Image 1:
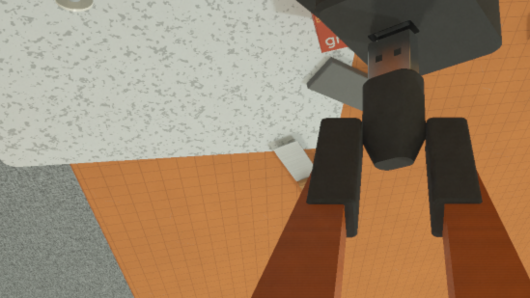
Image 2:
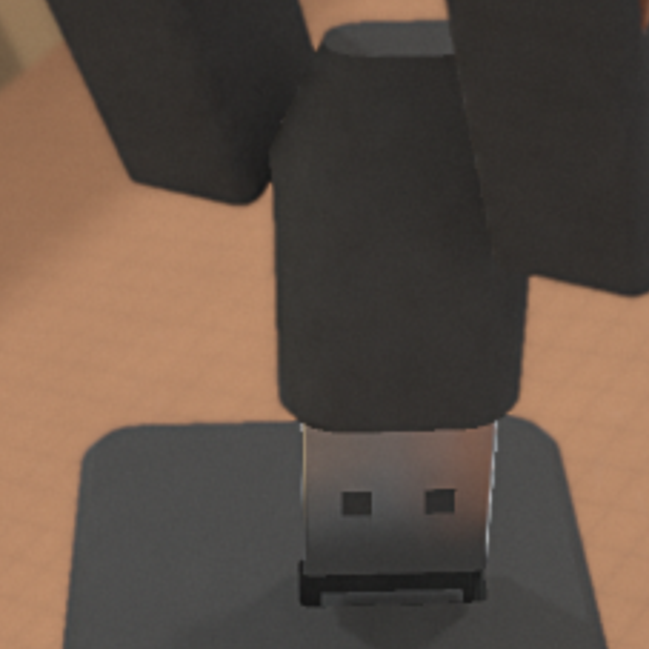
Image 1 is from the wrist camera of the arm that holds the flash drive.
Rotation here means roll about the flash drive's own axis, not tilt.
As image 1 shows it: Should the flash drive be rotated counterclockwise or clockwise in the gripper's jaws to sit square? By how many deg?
31° clockwise

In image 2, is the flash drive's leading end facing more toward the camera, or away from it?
Away

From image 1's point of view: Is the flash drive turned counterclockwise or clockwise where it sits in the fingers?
Counterclockwise

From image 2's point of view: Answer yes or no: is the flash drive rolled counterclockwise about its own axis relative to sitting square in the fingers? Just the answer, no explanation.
Yes
